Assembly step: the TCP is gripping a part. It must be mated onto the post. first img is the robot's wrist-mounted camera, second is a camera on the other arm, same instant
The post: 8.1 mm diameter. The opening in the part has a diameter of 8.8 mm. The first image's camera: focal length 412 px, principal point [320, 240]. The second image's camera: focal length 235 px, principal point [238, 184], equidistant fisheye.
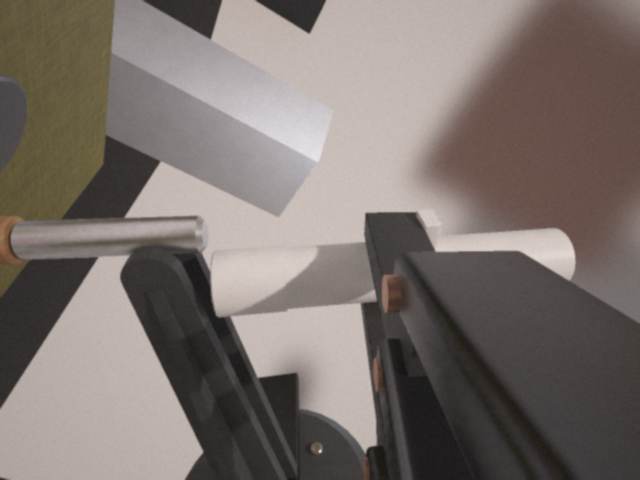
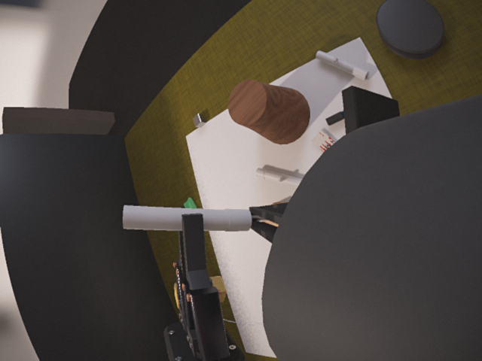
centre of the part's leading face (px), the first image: [216, 283]
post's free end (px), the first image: [205, 234]
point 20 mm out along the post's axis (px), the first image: [298, 231]
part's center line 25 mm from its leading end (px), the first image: [324, 275]
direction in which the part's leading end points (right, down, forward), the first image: [-0.99, 0.07, -0.09]
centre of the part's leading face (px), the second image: [247, 220]
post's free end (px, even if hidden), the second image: [240, 216]
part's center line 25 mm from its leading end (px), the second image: [212, 220]
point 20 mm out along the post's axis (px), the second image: [214, 218]
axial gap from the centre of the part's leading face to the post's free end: 0.6 mm
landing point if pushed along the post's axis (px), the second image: [247, 220]
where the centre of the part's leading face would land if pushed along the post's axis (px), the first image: [214, 283]

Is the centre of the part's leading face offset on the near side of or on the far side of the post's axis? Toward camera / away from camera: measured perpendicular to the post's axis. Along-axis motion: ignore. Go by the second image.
near side

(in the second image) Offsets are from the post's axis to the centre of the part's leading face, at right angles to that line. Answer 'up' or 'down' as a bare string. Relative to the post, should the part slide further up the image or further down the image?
up

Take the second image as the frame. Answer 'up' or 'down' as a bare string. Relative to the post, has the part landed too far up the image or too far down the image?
down

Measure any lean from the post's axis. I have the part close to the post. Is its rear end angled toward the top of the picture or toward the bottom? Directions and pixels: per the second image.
Top

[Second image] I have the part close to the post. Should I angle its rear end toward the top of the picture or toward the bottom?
Bottom

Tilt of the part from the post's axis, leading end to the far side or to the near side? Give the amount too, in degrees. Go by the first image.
near side, 2.2 degrees

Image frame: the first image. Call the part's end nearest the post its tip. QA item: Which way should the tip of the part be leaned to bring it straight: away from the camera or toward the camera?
The tip should be leaned 2.2° away from the camera.
